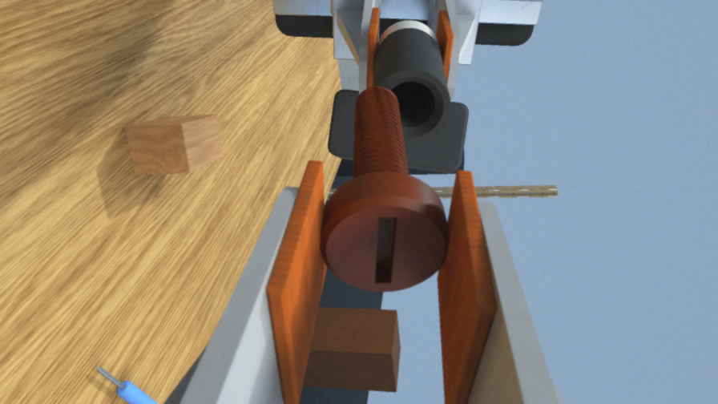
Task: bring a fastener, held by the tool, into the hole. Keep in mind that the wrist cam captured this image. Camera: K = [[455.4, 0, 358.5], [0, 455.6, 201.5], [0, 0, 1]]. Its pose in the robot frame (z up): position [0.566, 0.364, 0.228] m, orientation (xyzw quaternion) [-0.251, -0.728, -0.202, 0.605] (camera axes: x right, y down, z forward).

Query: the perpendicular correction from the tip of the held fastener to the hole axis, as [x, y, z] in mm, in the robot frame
[-0.6, 1.6, 7.5]
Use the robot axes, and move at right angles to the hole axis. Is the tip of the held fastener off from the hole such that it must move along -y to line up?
No
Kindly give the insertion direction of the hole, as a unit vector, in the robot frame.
[-1.00, 0.00, -0.08]
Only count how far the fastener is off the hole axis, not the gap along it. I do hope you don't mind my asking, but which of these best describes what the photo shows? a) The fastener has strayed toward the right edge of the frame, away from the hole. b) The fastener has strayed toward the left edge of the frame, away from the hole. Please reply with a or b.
b
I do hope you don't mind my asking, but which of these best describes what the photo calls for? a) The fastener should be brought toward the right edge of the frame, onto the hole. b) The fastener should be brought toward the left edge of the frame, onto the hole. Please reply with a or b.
a
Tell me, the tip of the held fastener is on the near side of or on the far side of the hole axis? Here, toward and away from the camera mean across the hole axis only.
Near side
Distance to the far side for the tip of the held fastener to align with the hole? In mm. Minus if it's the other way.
+0.9
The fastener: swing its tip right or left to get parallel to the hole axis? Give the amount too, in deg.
Right, 4 degrees
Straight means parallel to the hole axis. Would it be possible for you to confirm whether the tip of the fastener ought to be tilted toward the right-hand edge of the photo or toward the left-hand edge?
It ought to be tilted toward the right-hand edge.
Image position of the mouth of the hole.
(410, 108)
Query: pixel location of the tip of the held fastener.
(376, 105)
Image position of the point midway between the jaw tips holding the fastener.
(385, 223)
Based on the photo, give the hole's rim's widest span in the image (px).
51 px
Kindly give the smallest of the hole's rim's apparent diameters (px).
46 px
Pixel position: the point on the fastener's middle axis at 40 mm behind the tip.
(383, 218)
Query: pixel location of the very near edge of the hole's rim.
(411, 84)
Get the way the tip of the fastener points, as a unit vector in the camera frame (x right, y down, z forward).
[0.00, -0.61, 0.79]
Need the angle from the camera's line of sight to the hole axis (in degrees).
26 degrees
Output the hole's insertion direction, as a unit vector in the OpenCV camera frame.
[0.07, -0.61, 0.79]
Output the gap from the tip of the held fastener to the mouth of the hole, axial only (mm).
0.4 mm
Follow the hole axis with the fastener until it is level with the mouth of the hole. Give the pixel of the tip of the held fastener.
(376, 104)
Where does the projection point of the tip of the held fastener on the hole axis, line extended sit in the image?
(410, 109)
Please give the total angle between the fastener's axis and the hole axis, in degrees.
4 degrees
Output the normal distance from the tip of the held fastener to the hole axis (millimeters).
7.7 mm
